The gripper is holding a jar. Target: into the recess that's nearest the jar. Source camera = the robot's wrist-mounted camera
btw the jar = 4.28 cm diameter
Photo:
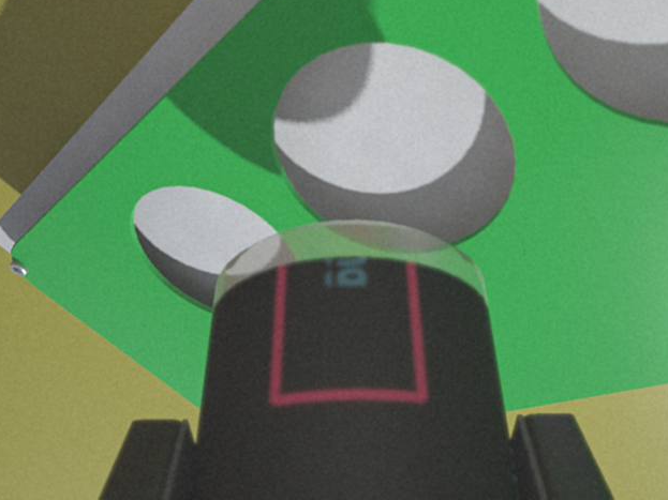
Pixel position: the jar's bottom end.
(349, 289)

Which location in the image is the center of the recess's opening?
(386, 163)

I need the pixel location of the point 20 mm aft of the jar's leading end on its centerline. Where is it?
(351, 409)

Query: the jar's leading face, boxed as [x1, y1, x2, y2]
[230, 220, 469, 337]

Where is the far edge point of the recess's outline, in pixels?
(355, 242)

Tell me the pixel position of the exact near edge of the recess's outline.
(429, 53)

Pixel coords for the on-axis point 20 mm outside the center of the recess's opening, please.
(356, 235)

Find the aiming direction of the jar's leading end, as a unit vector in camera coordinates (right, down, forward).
[-0.01, -0.84, 0.54]

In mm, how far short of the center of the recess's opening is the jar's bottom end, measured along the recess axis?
23 mm

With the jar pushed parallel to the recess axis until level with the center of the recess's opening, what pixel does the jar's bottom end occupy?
(384, 200)

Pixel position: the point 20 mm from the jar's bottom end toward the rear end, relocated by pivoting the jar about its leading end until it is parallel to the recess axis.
(309, 391)

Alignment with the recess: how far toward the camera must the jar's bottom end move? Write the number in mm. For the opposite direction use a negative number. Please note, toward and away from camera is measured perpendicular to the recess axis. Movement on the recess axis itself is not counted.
9

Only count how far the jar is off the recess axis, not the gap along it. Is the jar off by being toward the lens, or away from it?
Away from the lens, 9 mm.

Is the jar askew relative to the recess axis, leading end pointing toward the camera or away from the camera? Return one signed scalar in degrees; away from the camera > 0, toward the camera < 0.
-8

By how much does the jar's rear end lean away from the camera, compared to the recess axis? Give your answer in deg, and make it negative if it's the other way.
8

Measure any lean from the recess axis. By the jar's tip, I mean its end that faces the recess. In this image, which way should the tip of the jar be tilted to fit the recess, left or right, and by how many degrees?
Right, 20 degrees
